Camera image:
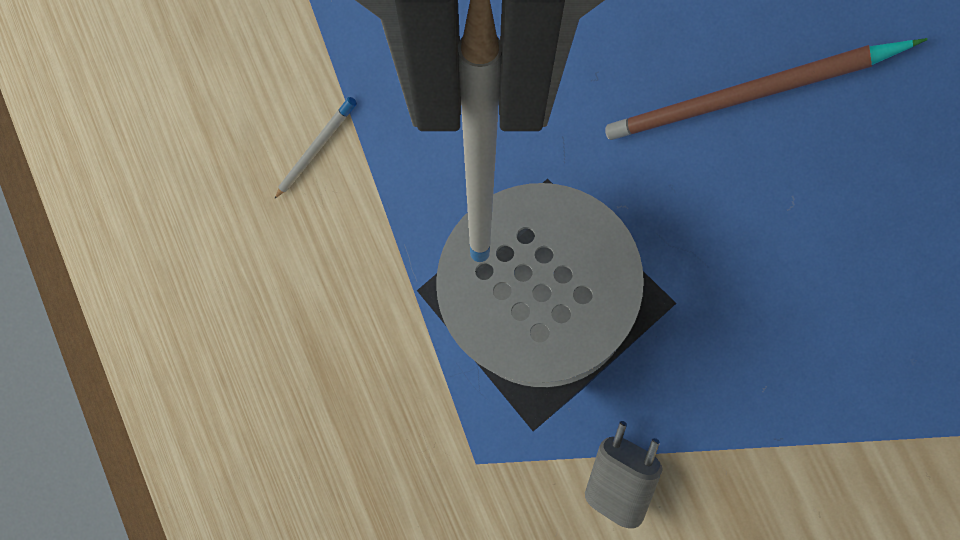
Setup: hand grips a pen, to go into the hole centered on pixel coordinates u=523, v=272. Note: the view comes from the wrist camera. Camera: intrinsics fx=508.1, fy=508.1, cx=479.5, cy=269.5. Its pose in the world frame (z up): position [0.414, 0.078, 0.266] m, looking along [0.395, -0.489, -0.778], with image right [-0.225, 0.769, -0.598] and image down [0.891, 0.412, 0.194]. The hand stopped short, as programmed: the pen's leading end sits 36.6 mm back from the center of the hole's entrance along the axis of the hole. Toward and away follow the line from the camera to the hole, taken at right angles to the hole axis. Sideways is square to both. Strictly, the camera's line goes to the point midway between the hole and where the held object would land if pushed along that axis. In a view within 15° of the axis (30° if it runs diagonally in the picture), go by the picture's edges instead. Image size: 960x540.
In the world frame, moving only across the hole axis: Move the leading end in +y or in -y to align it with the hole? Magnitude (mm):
+y, 11.4 mm
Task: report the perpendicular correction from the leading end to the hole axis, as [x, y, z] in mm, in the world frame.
[-5.8, 11.4, -7.6]
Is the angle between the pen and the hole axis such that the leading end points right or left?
left
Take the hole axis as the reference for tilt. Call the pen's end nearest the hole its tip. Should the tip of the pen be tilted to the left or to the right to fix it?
The tip should be tilted to the right.
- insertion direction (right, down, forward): [0.16, 0.27, 0.95]
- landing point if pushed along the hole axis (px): [492, 276]
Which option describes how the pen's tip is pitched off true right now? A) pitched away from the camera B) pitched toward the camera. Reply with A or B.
A
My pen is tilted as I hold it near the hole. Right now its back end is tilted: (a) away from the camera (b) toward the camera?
b
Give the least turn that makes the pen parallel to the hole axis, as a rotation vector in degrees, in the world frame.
[7, 5, 4]
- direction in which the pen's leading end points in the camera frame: [0.00, 0.27, 0.96]
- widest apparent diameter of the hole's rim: 19 px
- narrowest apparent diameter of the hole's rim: 18 px
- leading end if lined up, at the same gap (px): [515, 248]
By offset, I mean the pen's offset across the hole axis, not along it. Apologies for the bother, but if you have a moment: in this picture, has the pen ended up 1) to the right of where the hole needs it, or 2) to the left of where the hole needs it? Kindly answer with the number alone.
2
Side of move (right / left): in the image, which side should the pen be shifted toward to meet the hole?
Right
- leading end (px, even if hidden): [480, 253]
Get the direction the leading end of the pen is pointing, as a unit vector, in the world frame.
[0.62, -0.36, -0.70]
